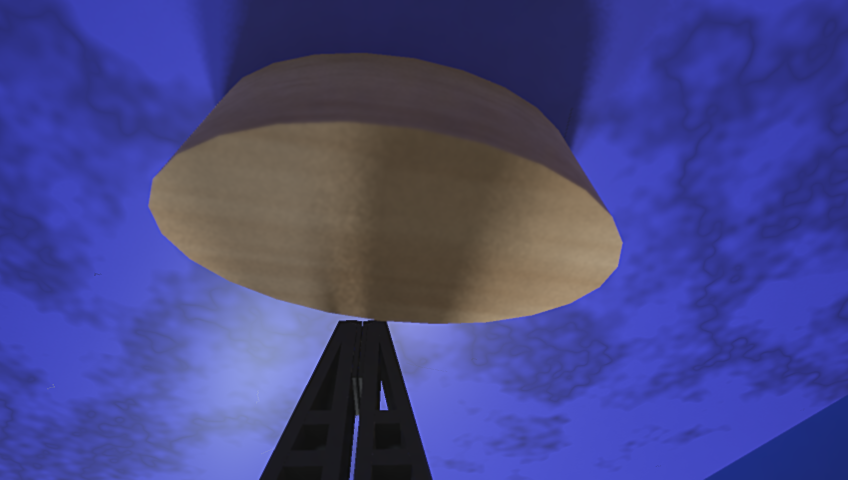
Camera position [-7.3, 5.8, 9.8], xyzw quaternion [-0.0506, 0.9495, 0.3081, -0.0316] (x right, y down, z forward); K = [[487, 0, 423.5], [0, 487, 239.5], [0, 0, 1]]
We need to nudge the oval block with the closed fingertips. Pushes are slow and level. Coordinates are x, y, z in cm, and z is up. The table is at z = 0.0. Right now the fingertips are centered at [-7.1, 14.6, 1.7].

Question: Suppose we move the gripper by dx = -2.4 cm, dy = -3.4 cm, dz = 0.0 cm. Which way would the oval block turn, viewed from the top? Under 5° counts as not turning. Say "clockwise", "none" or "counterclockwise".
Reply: counterclockwise
